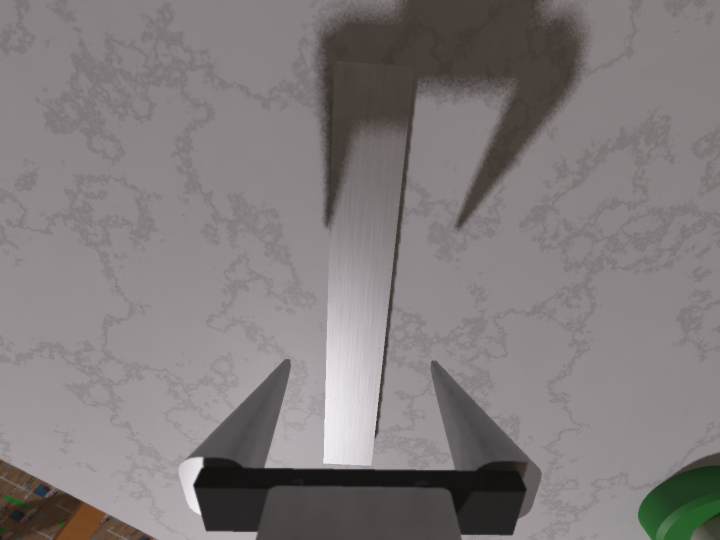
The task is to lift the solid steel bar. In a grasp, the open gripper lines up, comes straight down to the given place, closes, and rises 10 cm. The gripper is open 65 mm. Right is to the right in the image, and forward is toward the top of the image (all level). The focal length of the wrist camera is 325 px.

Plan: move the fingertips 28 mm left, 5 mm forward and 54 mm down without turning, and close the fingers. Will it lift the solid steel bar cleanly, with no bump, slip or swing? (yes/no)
no
